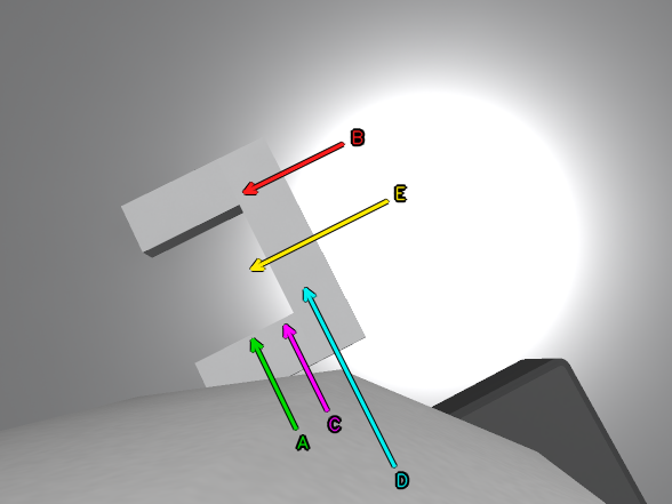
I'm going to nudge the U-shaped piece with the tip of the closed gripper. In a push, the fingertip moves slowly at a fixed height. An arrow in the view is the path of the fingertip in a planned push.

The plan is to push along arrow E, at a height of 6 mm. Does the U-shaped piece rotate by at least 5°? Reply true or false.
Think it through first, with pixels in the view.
The push goes from (386, 201) to (252, 268).
In the view, it goes mostly left.
The center of mass is at (257, 266).
The push's line passes through the center of mass.
Pushing left, through the center of mass, slides it with almost no turn.
Answer: false
